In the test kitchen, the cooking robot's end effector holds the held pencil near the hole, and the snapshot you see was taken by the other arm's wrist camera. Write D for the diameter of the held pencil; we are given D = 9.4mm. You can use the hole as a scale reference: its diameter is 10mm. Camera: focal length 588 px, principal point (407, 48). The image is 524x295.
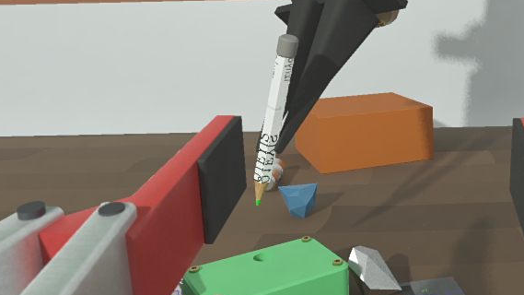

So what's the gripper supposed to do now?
Swing the held pencil's tail end 11° left and 16° farther from the camera, pivoting on its leading end. Shift the held pencil 2 mm right and 7 mm closer to the camera. Then guide it straight in.
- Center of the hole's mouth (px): (263, 257)
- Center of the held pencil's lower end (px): (257, 205)
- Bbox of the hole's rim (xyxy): [253, 252, 273, 261]
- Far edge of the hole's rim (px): (262, 253)
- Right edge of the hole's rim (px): (273, 255)
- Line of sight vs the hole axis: 67°
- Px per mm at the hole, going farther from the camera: 0.8
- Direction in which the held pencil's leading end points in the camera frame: [-0.23, 0.93, 0.28]
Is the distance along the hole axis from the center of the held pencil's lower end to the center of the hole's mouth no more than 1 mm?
No
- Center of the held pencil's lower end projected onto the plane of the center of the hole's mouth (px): (259, 251)
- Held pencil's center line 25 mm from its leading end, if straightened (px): (255, 157)
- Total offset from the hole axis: 7 mm
